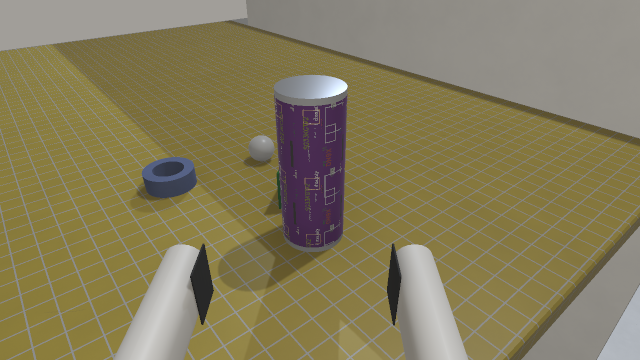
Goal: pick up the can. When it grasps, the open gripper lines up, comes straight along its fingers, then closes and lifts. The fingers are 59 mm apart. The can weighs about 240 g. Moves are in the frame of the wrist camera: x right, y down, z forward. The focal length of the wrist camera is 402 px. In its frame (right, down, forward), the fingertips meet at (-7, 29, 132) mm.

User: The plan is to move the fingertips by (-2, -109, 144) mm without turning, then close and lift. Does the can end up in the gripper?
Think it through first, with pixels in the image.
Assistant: Open fingertips: (264, 63) and (350, 63)
Their height above the table: 151 mm
Way in: clear.
Between the pads: nothing. They close 7 mm to the side of it.
Answer: No.
